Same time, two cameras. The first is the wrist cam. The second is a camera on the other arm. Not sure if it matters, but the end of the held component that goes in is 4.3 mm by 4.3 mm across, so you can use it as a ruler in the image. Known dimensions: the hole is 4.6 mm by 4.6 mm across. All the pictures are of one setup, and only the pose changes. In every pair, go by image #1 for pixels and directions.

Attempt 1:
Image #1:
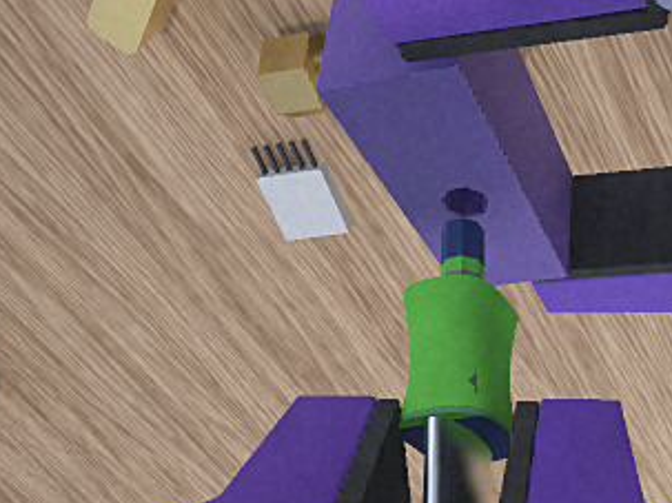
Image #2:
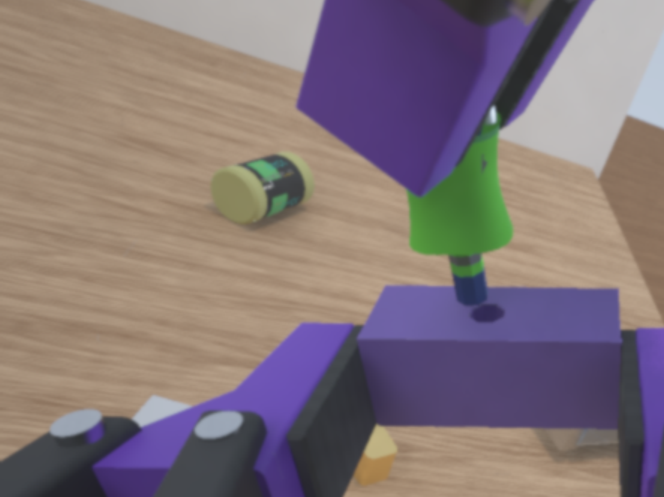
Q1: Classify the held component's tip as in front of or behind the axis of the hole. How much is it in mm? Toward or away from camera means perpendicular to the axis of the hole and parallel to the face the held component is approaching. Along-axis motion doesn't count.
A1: 2.2 mm behind
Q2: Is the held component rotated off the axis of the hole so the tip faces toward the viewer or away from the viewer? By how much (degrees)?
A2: 0.8° toward
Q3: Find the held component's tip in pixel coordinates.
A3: [463, 229]
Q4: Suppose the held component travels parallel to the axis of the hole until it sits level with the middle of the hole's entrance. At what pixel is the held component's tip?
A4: [464, 214]

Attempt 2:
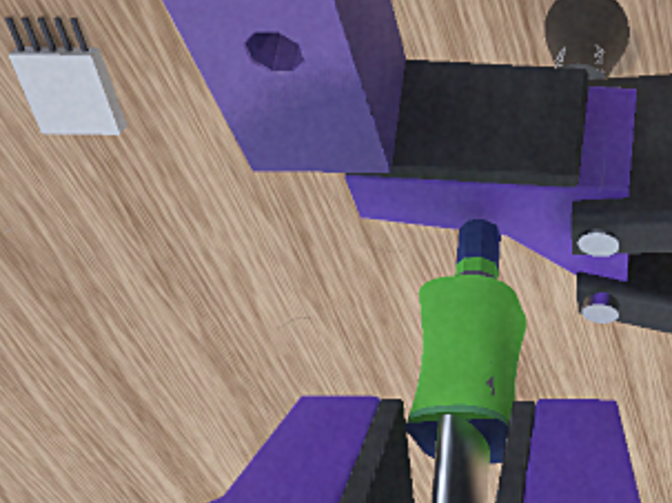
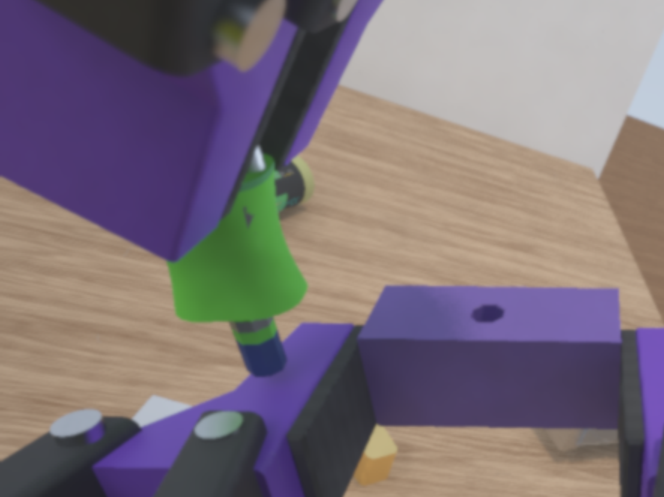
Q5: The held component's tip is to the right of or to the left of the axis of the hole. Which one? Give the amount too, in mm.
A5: 21.6 mm right
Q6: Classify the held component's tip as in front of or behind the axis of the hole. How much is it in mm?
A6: 19.6 mm behind
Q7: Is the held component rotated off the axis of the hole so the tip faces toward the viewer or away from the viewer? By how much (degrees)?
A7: 0.1° away
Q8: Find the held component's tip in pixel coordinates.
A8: [480, 230]
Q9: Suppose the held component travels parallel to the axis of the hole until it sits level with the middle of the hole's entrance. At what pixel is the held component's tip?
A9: [481, 220]
